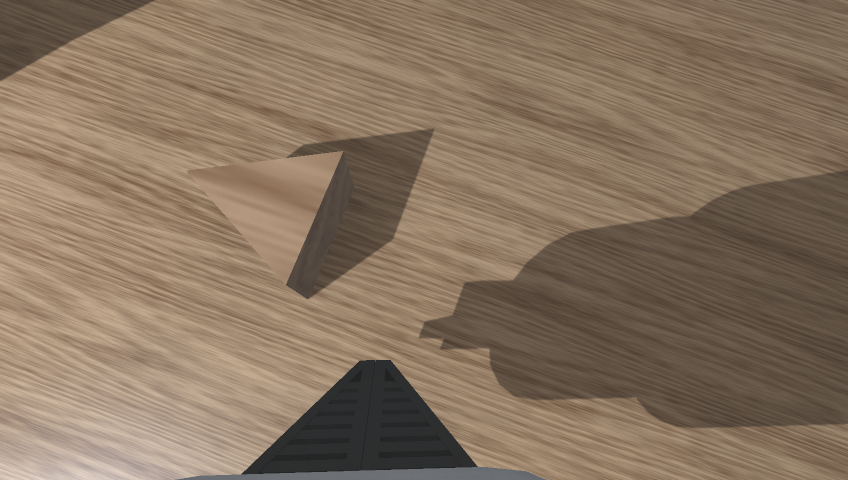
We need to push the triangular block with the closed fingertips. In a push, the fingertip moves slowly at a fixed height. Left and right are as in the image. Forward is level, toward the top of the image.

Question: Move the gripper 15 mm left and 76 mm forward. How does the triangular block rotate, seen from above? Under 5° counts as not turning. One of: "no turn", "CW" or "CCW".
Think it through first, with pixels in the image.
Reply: The push goes from (375, 367) to (339, 146).
In the image, it goes mostly up.
The center of mass is at (285, 216). Projected to the push's height, it's at (282, 212).
The push's line passes right of the center of mass.
Pushing up, right of the center of mass, turns it counterclockwise.
Answer: CCW

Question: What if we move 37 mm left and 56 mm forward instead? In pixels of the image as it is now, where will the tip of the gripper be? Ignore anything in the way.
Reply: (273, 197)

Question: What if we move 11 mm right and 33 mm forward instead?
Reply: (410, 264)

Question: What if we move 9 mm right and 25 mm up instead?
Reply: (401, 368)

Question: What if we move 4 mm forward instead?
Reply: (375, 355)

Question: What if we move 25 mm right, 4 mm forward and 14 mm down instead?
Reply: (451, 355)
